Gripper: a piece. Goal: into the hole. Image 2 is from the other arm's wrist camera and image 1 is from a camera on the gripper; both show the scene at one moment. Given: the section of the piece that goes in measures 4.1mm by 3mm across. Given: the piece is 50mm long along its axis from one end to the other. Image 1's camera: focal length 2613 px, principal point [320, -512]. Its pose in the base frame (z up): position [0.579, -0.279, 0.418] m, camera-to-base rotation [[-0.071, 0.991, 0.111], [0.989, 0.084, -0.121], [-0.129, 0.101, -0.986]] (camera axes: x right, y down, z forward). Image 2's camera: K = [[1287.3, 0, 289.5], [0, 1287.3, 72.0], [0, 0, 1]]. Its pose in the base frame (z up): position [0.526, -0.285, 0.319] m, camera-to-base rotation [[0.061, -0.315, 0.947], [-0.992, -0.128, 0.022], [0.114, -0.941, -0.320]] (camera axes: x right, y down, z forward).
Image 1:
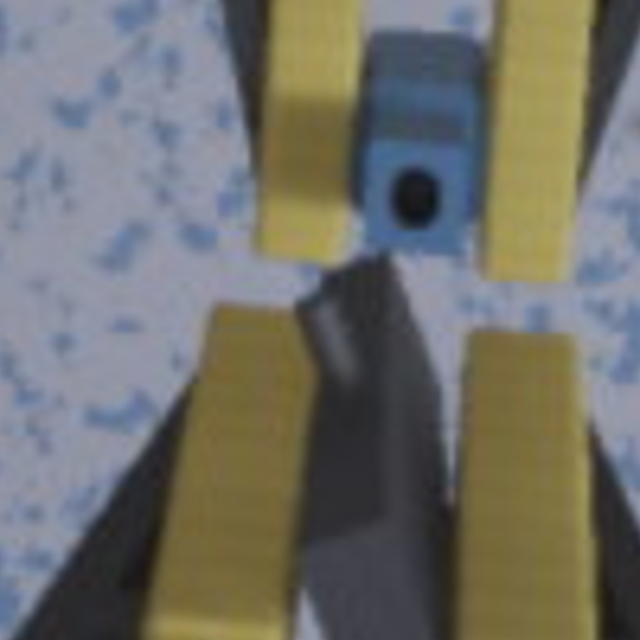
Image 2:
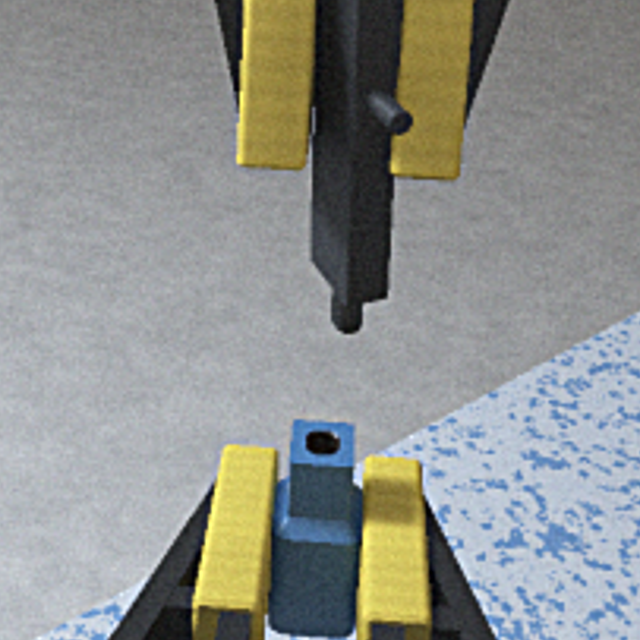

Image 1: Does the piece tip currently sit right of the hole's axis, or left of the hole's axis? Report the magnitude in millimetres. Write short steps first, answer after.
Tip at [381, 304], hole at [415, 198]
Gap along the axis ≈ 14.1 mm
Pushed straight in, it lands at [389, 224]
Its miss has a component of 24.2 px left
Scale that way ≈ 13.67 px/mm
Offset = 24.2 / 13.67 = 1.8 mm
Answer: 1.8 mm left
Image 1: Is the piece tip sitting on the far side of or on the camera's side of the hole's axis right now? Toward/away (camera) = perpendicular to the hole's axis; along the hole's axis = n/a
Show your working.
Image 1: tip at [381, 304], hole at [415, 198]
Image 2: tip at [346, 323], hole at [322, 442]
Let g be the gap along the axis, d the offset away from image 1's camera, and s the offset to the right in image 1
s ≈ -1.8 mm
In image 1 it looks 7.1 mm out along the axis: 0.36 g + 0.93 d + 0.01 s = 7.1
In image 2 it looks 12.8 mm out along the axis: 0.82 g + 0.57 d = 12.8
Solving: g = 14.1 mm, d = 2.2 mm
Answer: Far side
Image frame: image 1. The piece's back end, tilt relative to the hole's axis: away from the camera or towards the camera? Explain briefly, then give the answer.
Tip at [381, 304]
30 mm back along its center line: [379, 477]
If it were straight, that would be at [361, 523]
The difference has a component of 46.1 px towards the camera
At about 16.86 px/mm, that's 46.1 / 16.86 = 2.7 mm
Its back end leans asin(2.7 / 30) = 5° that way, so its tip points away from the camera
Answer: Towards
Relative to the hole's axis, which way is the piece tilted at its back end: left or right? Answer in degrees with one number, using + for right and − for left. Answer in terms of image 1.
1
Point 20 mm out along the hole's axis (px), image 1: [407, 312]
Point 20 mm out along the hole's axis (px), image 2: [332, 284]
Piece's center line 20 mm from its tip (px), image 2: [352, 164]
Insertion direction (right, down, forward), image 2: [-0.05, 0.95, 0.32]
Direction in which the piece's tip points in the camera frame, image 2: [-0.01, 0.91, 0.40]
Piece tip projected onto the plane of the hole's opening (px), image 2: [338, 432]
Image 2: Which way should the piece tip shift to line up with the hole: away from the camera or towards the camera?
Towards
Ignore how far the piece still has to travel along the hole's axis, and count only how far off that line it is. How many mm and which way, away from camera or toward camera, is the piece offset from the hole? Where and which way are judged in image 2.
2.2 mm away from the camera.
